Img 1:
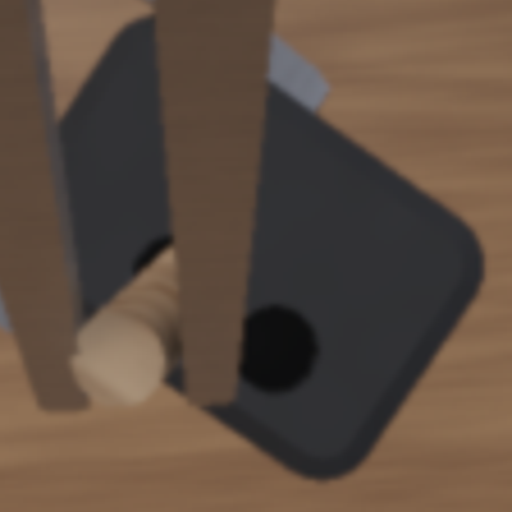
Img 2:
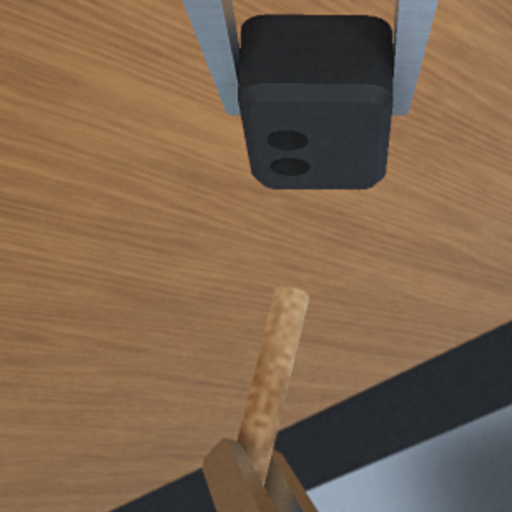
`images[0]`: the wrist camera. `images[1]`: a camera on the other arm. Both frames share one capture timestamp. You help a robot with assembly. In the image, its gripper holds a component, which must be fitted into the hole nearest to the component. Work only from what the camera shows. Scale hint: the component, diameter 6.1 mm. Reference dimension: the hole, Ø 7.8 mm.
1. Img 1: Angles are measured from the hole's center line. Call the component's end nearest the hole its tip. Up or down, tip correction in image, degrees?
Down 9°
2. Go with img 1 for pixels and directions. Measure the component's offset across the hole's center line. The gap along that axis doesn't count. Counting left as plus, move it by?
2.5 mm
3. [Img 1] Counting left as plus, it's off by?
-2.5 mm
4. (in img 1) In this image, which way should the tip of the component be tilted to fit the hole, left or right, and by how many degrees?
Left, 8 degrees
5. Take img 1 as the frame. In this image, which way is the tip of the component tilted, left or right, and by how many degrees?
Right, 8 degrees
